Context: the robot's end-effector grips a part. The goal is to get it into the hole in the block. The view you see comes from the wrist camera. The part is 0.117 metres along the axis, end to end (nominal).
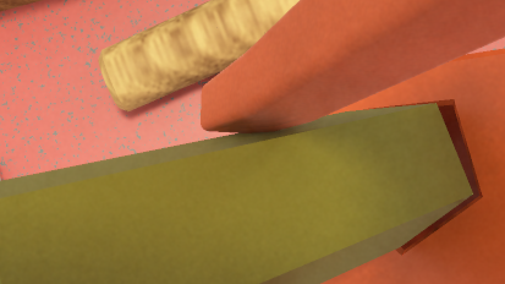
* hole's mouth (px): (404, 171)
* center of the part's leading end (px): (394, 170)
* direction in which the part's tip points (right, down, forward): [0.73, -0.19, 0.65]
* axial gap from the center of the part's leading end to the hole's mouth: 4 mm
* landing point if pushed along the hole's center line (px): (404, 171)
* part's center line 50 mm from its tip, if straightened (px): (235, 153)
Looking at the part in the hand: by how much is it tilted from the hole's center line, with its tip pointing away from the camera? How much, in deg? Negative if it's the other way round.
8
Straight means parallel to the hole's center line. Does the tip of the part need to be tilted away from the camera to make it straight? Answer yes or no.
no
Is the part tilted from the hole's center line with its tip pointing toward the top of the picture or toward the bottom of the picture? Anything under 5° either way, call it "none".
up
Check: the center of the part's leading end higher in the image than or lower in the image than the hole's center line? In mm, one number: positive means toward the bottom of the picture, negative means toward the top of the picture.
0
